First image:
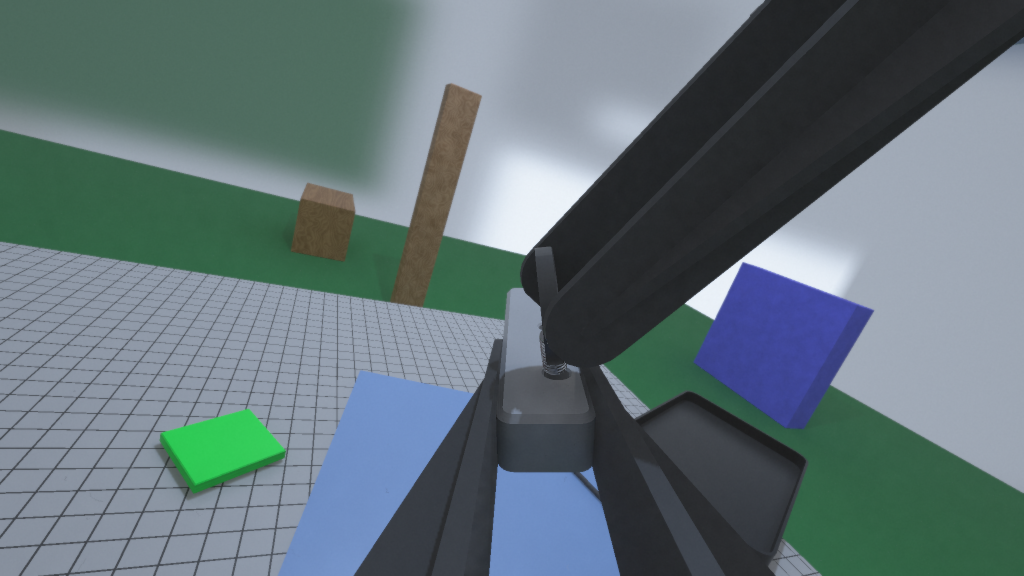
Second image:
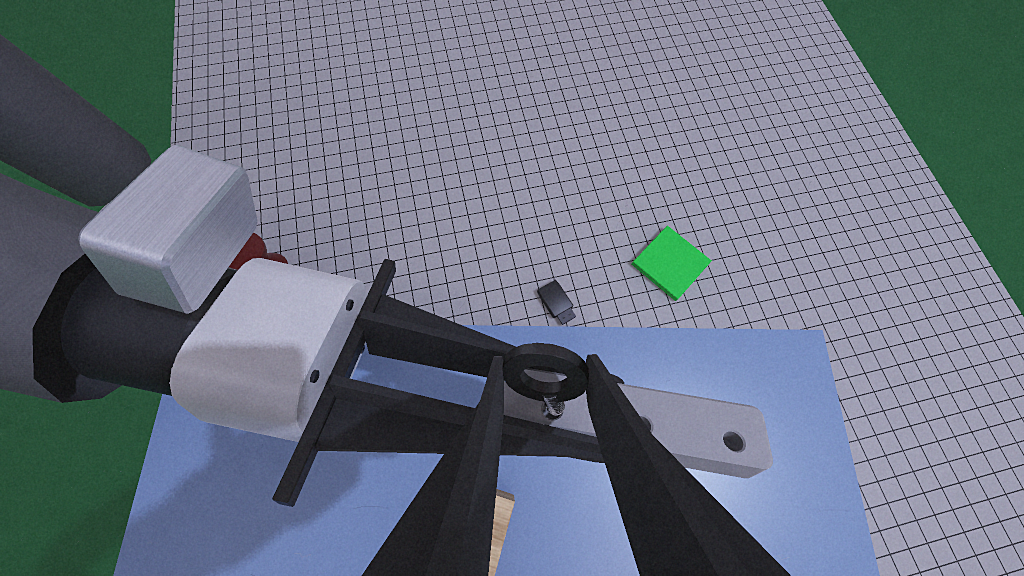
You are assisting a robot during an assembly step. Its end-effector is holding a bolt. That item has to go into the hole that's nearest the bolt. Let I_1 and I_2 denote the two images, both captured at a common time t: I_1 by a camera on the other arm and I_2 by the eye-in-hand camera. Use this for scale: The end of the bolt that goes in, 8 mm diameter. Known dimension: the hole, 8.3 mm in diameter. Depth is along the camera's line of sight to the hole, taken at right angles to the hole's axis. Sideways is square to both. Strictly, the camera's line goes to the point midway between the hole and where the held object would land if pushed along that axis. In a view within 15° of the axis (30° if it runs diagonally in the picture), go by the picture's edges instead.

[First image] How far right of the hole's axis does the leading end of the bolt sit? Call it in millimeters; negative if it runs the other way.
-0.6
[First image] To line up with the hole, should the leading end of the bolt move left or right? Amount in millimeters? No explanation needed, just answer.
right, 0.6 mm
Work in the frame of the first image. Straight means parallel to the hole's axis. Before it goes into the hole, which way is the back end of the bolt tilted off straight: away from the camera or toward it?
The back end is tilted 18° toward the camera.
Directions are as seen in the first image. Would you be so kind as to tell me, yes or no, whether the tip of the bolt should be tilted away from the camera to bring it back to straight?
No
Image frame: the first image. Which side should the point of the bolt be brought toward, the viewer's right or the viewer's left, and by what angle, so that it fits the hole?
The viewer's left, 5°
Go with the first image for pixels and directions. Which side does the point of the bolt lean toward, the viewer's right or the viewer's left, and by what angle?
The viewer's right, 5°
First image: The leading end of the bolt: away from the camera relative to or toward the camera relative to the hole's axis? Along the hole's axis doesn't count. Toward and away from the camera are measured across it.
away
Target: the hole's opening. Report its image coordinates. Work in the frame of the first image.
(556, 372)
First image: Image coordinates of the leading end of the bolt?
(554, 366)
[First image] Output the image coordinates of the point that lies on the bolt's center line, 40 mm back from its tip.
(544, 261)
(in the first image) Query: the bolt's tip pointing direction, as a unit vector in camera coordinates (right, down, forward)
[0.13, 0.81, 0.57]
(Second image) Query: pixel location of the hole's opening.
(552, 409)
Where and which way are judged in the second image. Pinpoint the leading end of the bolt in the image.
(556, 407)
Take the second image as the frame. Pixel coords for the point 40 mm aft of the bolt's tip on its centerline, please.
(537, 350)
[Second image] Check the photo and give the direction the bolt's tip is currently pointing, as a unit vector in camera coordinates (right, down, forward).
[0.24, 0.71, 0.67]
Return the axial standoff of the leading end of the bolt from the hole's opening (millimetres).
1.3 mm
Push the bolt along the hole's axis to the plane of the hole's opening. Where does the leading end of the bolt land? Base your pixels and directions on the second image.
(555, 408)
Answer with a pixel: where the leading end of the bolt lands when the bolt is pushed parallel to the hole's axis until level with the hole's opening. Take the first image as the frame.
(554, 370)
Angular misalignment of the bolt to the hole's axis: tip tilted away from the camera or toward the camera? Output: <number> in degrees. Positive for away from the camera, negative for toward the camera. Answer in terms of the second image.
-3
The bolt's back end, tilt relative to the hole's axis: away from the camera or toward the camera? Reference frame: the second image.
away
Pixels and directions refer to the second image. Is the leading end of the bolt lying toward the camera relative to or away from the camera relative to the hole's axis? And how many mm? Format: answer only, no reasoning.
away, 0.8 mm
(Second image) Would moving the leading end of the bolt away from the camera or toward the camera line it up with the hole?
toward
